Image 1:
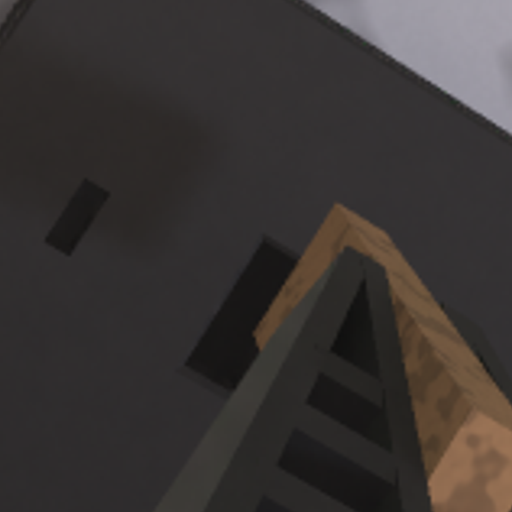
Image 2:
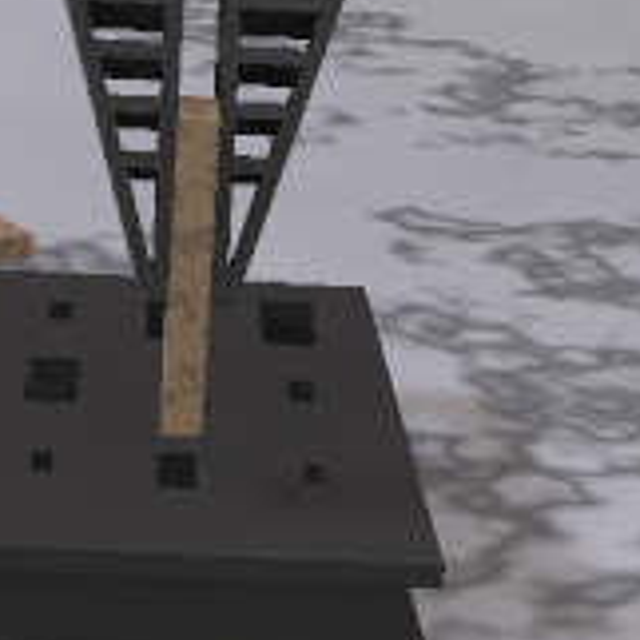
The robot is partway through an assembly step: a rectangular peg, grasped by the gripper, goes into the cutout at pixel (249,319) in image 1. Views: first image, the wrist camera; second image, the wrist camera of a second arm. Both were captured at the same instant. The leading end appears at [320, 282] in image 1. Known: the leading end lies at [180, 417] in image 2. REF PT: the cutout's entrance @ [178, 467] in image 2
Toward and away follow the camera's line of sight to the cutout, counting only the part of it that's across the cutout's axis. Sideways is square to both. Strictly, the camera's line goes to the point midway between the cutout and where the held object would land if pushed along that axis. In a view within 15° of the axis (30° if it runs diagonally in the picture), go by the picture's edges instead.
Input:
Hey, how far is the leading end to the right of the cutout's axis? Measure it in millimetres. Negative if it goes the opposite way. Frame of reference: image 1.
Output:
6
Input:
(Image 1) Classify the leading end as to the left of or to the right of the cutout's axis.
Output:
right
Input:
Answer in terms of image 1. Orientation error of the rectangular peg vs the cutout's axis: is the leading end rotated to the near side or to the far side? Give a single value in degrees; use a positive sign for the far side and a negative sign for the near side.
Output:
0
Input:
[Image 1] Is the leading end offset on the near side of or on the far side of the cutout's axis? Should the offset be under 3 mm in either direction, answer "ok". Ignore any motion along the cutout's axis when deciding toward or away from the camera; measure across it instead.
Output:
near side
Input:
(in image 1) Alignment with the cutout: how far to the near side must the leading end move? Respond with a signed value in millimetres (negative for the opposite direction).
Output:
-4
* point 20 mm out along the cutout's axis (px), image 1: [285, 427]
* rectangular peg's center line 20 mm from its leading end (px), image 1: [376, 391]
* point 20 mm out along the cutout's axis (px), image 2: [188, 307]
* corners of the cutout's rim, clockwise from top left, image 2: [158, 447], [198, 449], [200, 487], [158, 485]
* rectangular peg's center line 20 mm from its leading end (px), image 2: [190, 251]
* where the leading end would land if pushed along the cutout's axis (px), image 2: [176, 490]
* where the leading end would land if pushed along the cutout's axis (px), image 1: [301, 245]
